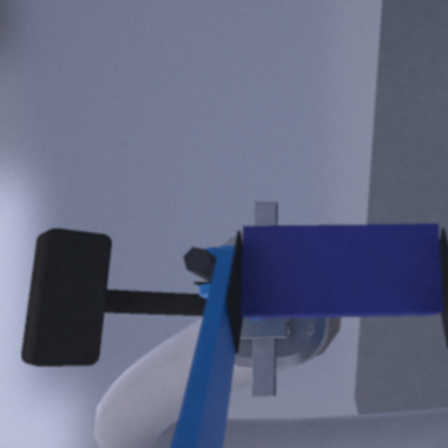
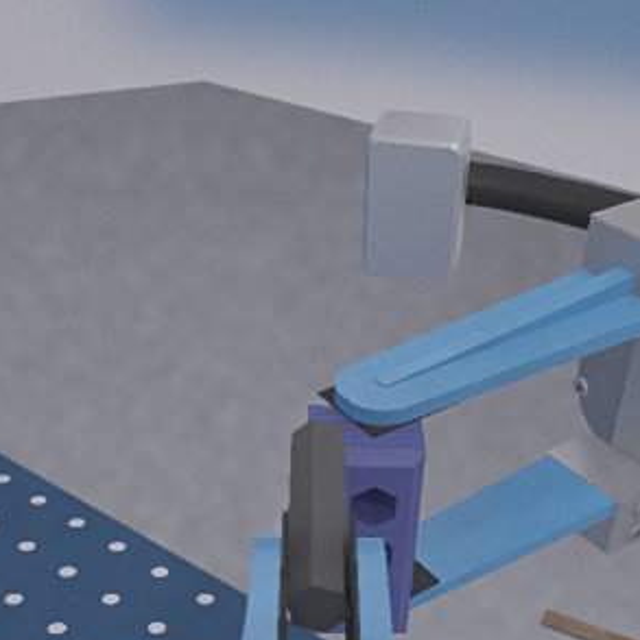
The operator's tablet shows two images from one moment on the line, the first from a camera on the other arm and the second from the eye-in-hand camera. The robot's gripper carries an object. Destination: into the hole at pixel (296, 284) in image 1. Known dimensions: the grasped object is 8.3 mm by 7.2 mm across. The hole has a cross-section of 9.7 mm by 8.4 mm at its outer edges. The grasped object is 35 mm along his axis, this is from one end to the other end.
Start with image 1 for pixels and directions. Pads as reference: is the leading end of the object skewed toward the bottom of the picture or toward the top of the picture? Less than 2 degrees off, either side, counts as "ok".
ok

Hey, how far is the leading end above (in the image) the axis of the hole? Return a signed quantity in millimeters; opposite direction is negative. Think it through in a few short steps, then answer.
Leading end at (196, 259), hole at (296, 284)
Gap along the axis ≈ 23.4 mm
Pushed straight in, it lands at (175, 245)
Its miss has a component of 38.3 px toward the top of the picture
Scale that way ≈ 3.79 px/mm
Offset = 38.3 / 3.79 = 10.1 mm
Final answer: 10.1

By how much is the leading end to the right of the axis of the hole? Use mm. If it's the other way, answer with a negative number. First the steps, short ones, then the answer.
Leading end at (196, 259), hole at (296, 284)
Gap along the axis ≈ 23.4 mm
Pushed straight in, it lands at (175, 245)
Its miss has a component of 122.6 px to the left
Scale that way ≈ 3.85 px/mm
Offset = 122.6 / 3.85 = 31.8 mm
Final answer: -31.8

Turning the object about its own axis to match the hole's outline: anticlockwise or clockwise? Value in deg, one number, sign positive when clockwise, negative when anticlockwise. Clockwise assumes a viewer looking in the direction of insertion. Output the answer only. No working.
13
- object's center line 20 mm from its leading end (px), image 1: (210, 268)
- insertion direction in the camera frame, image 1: [0.04, -0.22, -0.98]
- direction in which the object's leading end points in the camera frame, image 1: [0.04, -0.22, -0.98]
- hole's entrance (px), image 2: (373, 507)
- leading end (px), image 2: (318, 441)
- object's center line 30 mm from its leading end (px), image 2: (318, 581)
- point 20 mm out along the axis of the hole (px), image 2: (378, 582)
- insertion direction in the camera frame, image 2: [-0.03, -0.62, 0.79]
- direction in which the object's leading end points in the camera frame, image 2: [-0.03, -0.62, 0.79]
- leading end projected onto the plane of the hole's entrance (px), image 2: (318, 357)
